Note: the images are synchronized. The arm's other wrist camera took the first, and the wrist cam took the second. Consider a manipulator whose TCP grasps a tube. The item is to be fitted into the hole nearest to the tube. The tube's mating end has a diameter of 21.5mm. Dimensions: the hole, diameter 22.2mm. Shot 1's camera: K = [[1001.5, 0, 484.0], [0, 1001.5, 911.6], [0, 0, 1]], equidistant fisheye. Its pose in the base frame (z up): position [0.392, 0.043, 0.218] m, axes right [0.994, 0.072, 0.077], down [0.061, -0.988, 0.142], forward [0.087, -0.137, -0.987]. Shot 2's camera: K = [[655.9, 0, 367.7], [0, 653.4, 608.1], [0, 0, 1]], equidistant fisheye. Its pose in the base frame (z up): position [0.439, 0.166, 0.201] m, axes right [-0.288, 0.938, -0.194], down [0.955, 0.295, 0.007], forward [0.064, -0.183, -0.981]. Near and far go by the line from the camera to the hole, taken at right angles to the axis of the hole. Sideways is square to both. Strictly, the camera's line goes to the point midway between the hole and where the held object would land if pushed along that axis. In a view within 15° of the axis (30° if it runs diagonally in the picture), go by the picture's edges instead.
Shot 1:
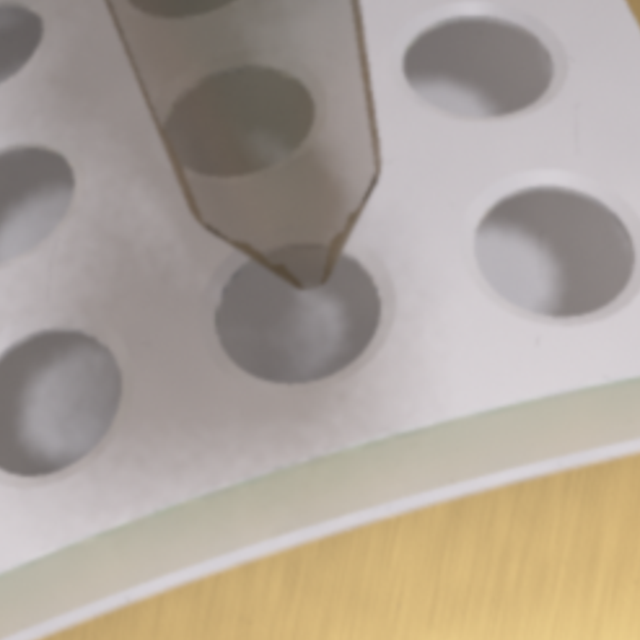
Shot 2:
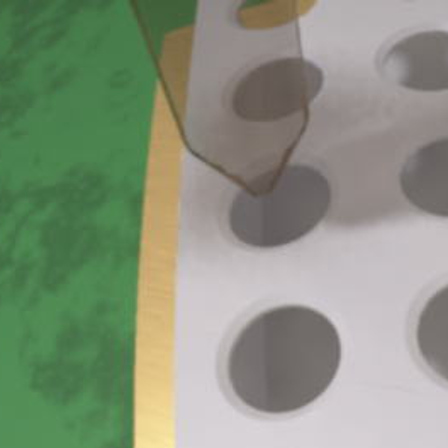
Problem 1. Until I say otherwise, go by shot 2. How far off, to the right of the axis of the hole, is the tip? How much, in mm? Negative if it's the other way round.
-1.1
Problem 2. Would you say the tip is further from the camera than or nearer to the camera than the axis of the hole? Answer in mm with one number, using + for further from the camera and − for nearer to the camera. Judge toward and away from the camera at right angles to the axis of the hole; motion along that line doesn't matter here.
-2.2
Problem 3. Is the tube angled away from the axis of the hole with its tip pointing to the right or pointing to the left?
Left
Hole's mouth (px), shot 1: (296,306)
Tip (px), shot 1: (309,274)
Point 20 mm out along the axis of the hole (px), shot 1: (279,233)
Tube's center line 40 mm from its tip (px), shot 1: (245,35)
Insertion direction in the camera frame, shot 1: [-0.08, -0.14, 0.99]
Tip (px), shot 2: (261,186)
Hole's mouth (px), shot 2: (275,199)
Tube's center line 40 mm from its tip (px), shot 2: (222,30)
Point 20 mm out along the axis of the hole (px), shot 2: (240,142)
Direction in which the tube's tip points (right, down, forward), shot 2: [0.01, 0.03, 1.00]
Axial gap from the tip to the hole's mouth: 8.4 mm
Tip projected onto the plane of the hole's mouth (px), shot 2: (275,209)
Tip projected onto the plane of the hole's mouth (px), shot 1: (314,302)
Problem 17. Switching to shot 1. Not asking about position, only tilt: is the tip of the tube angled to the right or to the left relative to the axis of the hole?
Right
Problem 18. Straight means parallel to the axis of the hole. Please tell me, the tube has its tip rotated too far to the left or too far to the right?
Too far to the right.
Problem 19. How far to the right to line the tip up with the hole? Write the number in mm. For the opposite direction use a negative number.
-2.5
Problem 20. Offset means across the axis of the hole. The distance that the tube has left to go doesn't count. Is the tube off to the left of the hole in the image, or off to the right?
It's off to the right.
